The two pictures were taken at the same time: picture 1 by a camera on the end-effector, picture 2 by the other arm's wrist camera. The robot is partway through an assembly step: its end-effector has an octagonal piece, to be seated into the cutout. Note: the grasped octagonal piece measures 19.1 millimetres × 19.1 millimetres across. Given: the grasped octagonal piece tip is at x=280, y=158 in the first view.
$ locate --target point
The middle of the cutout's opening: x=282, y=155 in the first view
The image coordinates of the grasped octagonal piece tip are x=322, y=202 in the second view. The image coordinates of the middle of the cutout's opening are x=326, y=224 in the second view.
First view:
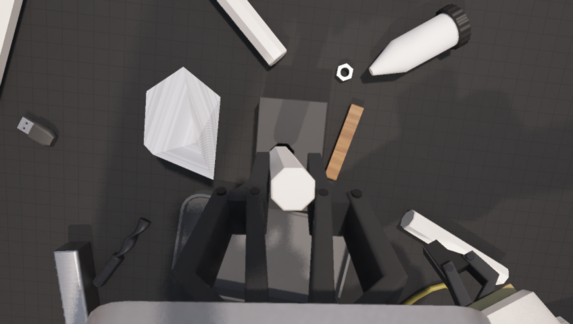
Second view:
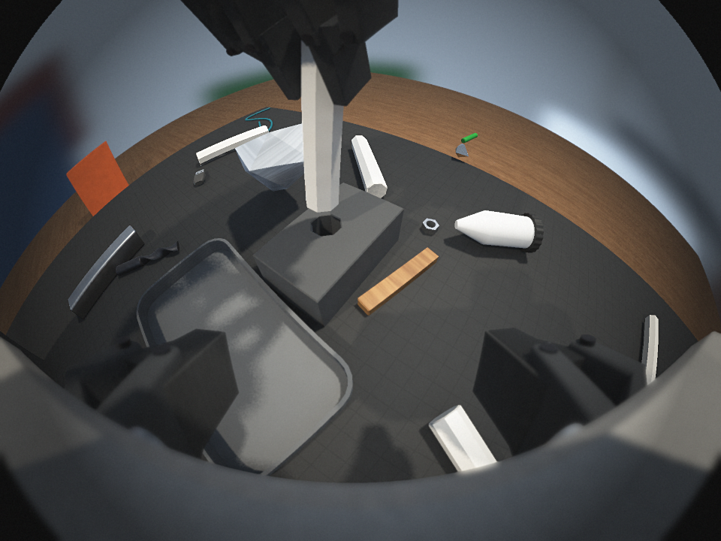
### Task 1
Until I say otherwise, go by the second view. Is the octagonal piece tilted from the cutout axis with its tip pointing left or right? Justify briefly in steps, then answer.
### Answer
Tip at x=322, y=202
50 mm back along its center line: x=321, y=126
If it were straight, that would be at x=314, y=126
The difference has a component of 7.3 px right
At about 2.03 px/mm, that's 7.3 / 2.03 = 3.6 mm
Its rear end leans asin(3.6 / 50) = 4° that way, so its tip points left
=> Left
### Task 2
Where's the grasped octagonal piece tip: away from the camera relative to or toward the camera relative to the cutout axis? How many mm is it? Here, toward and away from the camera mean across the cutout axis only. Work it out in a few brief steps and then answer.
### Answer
Tip at x=322, y=202, cutout at x=326, y=224
Gap along the axis ≈ 17.9 mm
Pushed straight in, it lands at x=324, y=223
Its miss has a component of 1.0 px away from the camera
Scale that way ≈ 1.03 px/mm
Offset = 1.0 / 1.03 = 1.0 mm
=> Away, 1.0 mm
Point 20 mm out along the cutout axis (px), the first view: x=281, y=159
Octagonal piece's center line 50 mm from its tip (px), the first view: x=284, y=168
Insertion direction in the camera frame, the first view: [-0.01, -0.17, 0.99]
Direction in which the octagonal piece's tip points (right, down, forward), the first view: [-0.07, -0.13, 0.99]
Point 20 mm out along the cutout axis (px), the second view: x=323, y=200
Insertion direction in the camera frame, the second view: [-0.02, 0.59, 0.81]
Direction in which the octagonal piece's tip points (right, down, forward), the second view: [-0.09, 0.58, 0.81]
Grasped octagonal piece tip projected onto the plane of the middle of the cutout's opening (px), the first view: x=280, y=155
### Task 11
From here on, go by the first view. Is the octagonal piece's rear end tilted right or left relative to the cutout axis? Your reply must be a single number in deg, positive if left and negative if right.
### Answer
-4
